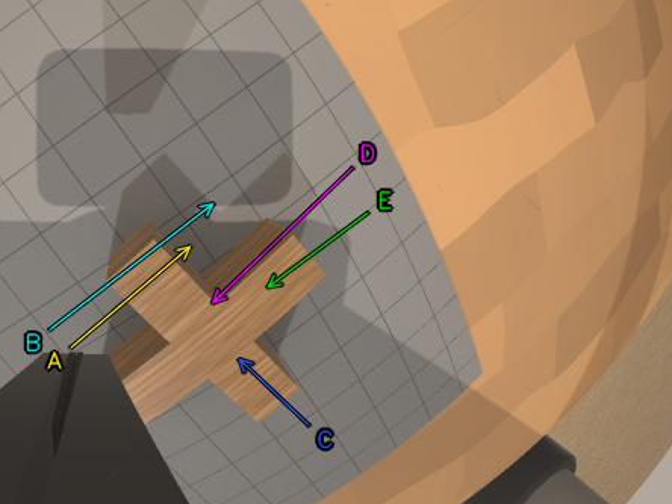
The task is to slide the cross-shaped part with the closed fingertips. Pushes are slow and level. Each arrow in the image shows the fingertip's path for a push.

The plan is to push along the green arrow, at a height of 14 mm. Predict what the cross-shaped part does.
It slides along with almost no turn.
